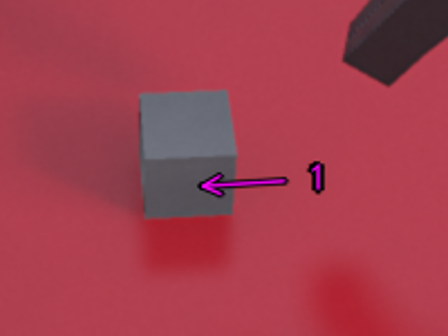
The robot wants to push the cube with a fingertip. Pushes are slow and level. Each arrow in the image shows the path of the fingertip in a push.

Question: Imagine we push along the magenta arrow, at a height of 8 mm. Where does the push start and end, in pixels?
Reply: From (284, 181) to (202, 186)

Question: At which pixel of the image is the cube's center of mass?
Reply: (185, 154)

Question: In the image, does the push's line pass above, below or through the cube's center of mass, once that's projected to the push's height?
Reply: Below it

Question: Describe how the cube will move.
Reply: It slides, and turns clockwise by about 20° (seen from above).
